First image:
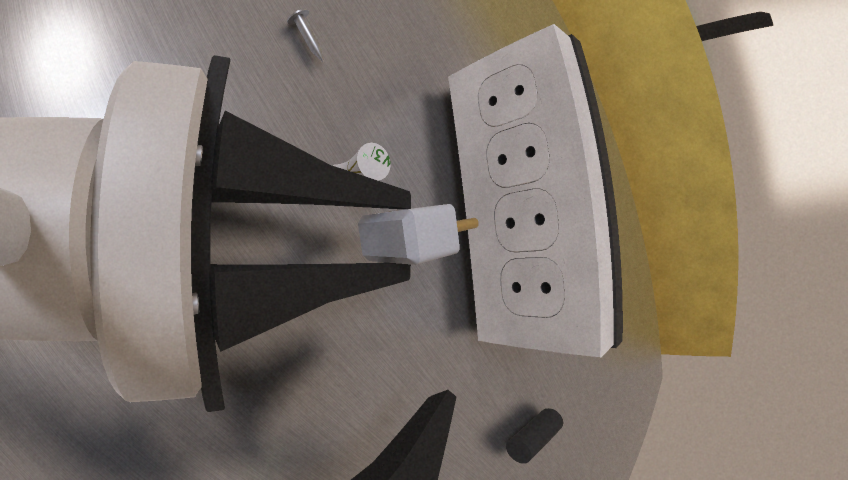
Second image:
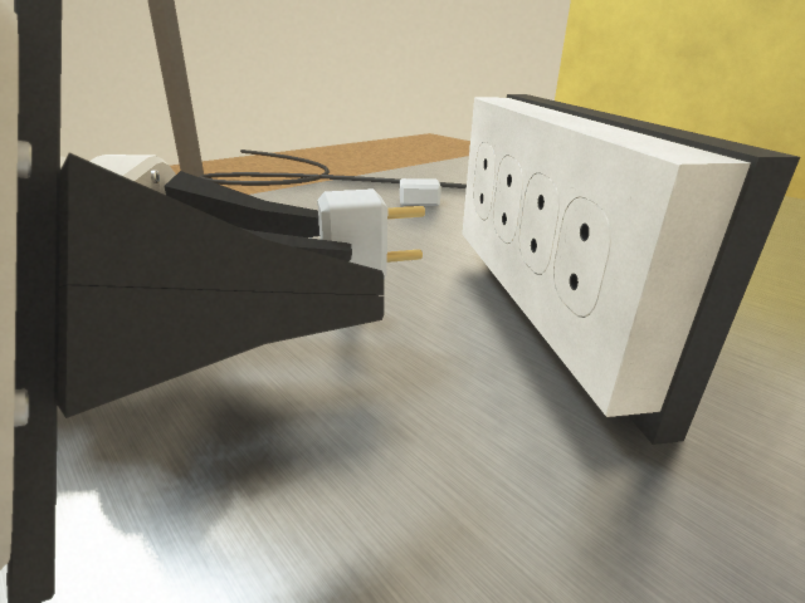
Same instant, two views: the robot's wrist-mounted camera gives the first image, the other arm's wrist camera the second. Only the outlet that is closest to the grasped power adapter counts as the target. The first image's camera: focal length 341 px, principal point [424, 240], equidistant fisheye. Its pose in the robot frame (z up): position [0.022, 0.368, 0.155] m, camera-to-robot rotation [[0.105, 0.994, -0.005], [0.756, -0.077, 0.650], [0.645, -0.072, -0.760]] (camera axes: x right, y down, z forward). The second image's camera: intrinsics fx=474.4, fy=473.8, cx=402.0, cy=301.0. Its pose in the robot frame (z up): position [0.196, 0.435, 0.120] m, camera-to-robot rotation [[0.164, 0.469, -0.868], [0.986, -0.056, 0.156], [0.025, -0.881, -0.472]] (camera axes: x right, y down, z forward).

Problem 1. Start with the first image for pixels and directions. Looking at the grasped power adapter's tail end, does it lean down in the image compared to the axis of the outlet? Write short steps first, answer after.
Tip at [458, 223]
30 mm back along its center line: [404, 234]
If it were straight, that would be at [404, 227]
The difference has a component of 7.2 px down in the image
At about 2.65 px/mm, that's 7.2 / 2.65 = 2.7 mm
Its tail end leans asin(2.7 / 30) = 5° that way, so its tip points up in the image
=> Yes

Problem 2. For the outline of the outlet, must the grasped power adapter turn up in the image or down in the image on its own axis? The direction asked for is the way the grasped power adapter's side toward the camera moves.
Up

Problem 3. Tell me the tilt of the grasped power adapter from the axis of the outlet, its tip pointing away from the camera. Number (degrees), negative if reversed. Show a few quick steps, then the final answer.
If it were straight, the grasped power adapter would be seen about 43° from end-on
It's seen about 44° from end-on
Its tail end leans 44 - 43 = 1° away from the camera, so its tip points toward the camera
=> -1

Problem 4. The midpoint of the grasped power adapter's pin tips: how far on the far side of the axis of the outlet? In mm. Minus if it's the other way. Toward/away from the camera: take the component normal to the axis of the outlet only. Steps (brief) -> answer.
The first image: tip at [458, 223], outlet at [524, 221]
The second image: tip at [422, 233], outlet at [537, 224]
Let g be the gap along the axis, d the offset away from the first image's camera, and s the offset downward in the first image
s ≈ -0.8 mm
In the first image it looks 28.4 mm out along the axis: 0.54 g + 0.84 d = 28.4
In the second image it looks 45.0 mm out along the axis: 0.91 g + 0.17 d - 0.39 s = 45.0
Solving: g = 48.6 mm, d = 2.5 mm
=> 2.5
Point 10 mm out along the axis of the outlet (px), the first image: [514, 221]
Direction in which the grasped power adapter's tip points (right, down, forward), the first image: [0.75, -0.17, 0.64]
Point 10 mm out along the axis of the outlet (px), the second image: [514, 225]
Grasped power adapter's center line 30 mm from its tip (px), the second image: [349, 238]
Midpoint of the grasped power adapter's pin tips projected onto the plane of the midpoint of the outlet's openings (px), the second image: [535, 229]
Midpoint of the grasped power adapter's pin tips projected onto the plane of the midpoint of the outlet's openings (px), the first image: [520, 219]

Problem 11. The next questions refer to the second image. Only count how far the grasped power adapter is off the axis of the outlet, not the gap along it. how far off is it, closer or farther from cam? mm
farther, 1.8 mm
